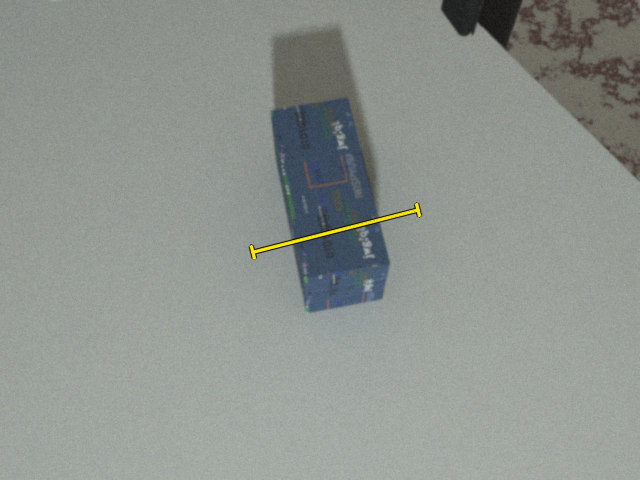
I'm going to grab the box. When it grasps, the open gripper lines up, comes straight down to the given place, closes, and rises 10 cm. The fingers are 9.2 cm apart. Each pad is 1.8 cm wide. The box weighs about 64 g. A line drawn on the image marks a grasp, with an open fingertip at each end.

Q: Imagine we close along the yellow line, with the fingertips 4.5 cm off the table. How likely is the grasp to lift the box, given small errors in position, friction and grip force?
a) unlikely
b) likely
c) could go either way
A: b

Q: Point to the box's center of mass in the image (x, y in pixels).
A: [327, 206]
